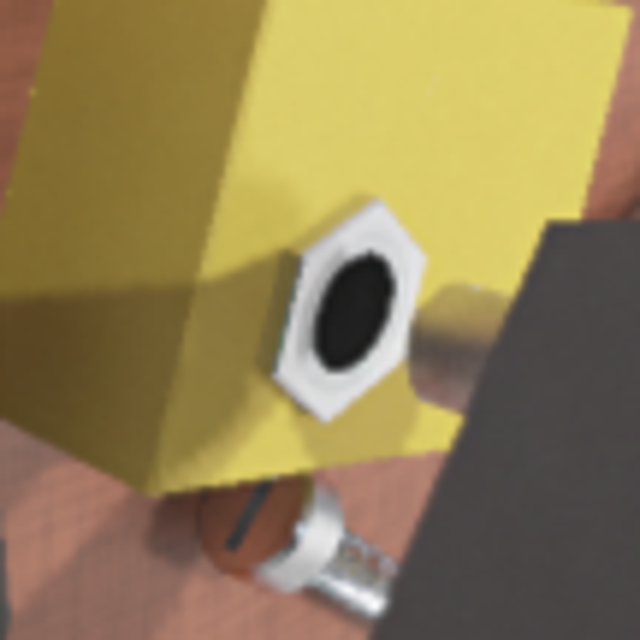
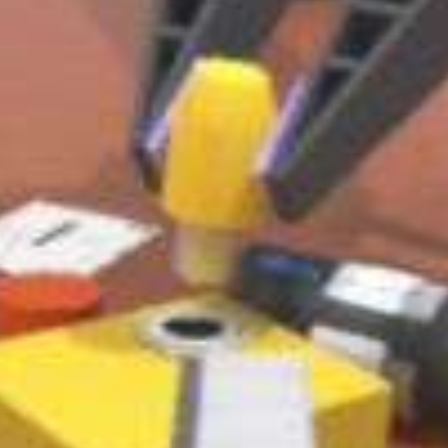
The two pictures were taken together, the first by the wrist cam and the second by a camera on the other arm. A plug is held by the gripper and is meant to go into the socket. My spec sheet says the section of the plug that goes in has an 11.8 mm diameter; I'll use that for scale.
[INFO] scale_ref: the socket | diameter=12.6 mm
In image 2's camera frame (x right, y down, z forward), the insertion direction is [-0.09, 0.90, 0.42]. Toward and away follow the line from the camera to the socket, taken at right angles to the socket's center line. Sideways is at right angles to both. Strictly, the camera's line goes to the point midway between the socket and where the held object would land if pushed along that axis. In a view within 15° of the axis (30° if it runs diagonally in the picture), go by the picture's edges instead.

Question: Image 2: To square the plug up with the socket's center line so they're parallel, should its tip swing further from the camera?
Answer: no
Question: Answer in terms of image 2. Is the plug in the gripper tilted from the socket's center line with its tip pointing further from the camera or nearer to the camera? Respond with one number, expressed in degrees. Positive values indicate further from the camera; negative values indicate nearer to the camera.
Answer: +4
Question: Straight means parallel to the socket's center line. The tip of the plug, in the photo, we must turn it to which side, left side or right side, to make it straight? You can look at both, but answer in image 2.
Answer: right
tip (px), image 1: [431, 339]
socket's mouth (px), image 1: [354, 312]
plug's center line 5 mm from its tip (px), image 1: [474, 351]
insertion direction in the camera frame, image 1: [-0.80, -0.22, 0.55]
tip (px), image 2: [203, 277]
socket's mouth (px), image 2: [193, 327]
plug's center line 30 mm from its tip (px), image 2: [224, 124]
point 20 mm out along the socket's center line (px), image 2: [199, 227]
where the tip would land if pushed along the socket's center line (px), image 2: [200, 328]
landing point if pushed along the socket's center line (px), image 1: [349, 305]
